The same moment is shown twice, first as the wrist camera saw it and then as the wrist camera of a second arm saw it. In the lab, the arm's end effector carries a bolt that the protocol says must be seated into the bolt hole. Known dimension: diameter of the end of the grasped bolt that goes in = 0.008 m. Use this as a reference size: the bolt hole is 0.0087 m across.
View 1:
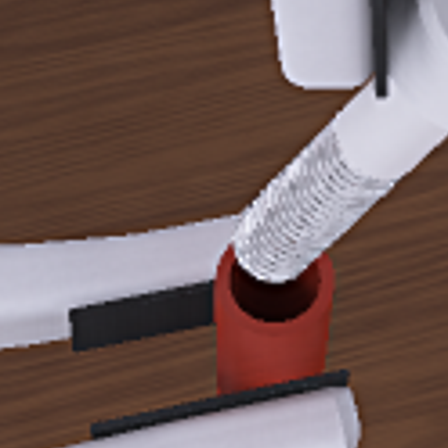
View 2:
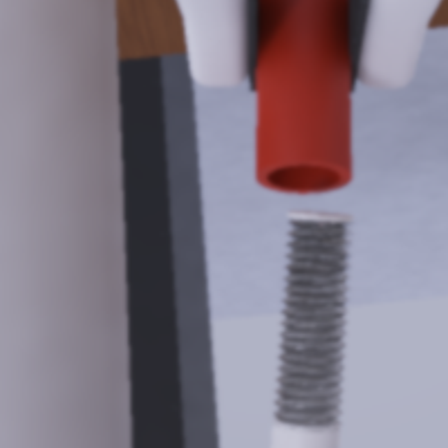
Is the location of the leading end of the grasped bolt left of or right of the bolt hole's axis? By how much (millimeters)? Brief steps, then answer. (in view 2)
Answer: Leading end at [321, 213], bolt hole at [303, 178]
Gap along the axis ≈ 4.3 mm
Pushed straight in, it lands at [320, 177]
Its miss has a component of 16.9 px right
Scale that way ≈ 8.57 px/mm
Offset = 16.9 / 8.57 = 2.0 mm
Answer: right, 2.0 mm

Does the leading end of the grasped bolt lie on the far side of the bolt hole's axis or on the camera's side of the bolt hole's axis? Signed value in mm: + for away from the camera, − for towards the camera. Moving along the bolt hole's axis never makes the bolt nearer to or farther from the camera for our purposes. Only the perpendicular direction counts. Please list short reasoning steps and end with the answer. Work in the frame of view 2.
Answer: View 2: leading end at [321, 213], bolt hole at [303, 178]
View 1: leading end at [269, 244], bolt hole at [275, 280]
Let g be the gap along the axis, d the offset away from view 2's camera, and s the offset to the right in view 2
s ≈ 2.0 mm
In view 2 it looks 4.0 mm out along the axis: 0.94 g + 0.34 d = 4.0
In view 1 it looks -0.7 mm across the axis (right is positive): 0.95 d - 0.31 s = -0.7
Solving: g = 4.3 mm, d = -0.1 mm
Answer: -0.1

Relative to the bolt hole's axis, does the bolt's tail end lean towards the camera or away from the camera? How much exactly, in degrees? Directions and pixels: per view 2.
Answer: away, 21 degrees
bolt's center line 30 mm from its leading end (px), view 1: [409, 107]
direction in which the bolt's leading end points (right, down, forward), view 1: [-0.44, 0.48, 0.76]
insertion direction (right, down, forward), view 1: [-0.08, 0.49, 0.87]
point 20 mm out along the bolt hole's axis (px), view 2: [304, 349]
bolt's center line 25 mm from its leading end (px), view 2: [306, 433]
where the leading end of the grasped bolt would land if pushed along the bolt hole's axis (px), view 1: [268, 261]
